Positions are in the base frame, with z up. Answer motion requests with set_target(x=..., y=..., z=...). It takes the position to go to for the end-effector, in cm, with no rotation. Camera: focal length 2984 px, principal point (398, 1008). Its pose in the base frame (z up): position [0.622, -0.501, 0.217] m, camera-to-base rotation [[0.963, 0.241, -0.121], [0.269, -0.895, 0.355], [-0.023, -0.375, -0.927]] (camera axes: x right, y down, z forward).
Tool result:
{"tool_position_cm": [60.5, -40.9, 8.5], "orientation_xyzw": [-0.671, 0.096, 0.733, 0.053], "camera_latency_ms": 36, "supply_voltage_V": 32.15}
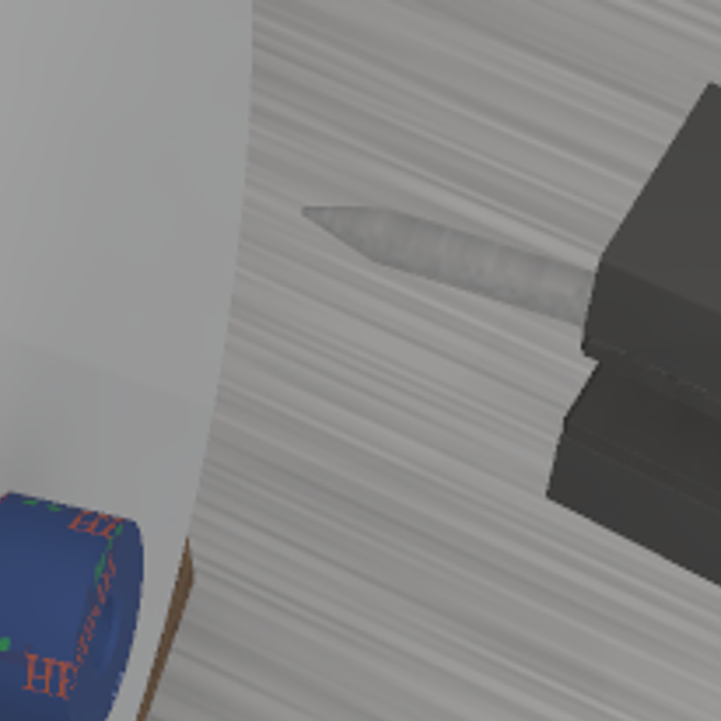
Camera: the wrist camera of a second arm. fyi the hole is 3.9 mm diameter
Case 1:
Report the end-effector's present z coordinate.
8.5
